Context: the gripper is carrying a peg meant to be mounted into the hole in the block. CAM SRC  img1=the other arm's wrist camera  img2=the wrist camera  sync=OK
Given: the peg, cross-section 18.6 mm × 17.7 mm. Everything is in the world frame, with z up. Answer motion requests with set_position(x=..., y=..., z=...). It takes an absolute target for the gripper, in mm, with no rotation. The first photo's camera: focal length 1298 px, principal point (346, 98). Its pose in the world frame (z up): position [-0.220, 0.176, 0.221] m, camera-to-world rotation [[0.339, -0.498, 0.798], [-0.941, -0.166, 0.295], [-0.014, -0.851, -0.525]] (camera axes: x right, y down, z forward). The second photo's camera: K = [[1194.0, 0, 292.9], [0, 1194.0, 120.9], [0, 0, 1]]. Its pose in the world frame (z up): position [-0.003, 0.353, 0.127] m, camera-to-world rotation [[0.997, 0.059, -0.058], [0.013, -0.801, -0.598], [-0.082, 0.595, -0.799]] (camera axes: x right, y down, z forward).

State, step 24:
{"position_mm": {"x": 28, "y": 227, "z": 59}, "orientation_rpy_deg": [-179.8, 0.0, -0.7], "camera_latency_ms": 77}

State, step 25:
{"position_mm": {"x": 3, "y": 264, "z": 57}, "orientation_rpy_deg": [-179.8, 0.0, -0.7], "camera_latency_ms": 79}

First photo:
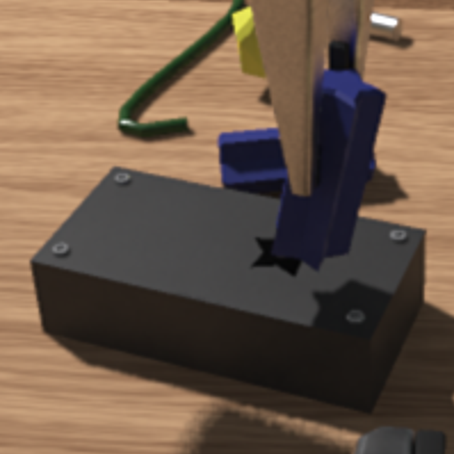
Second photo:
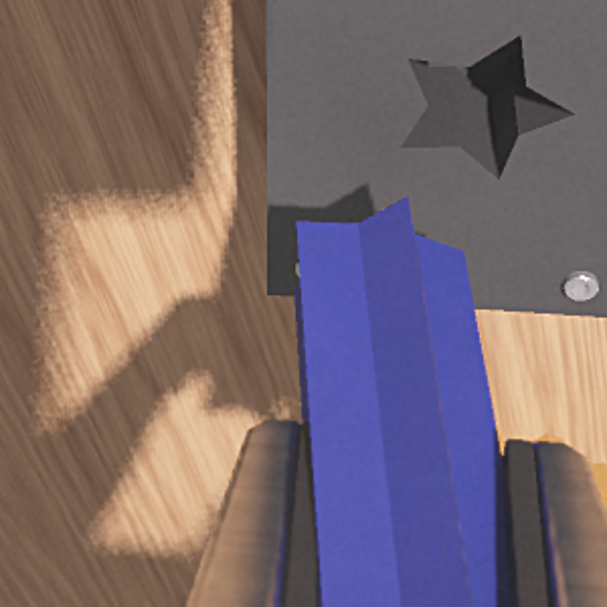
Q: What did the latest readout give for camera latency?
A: 79 ms
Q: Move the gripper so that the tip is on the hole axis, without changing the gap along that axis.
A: set_position(x=14, y=274, z=57)
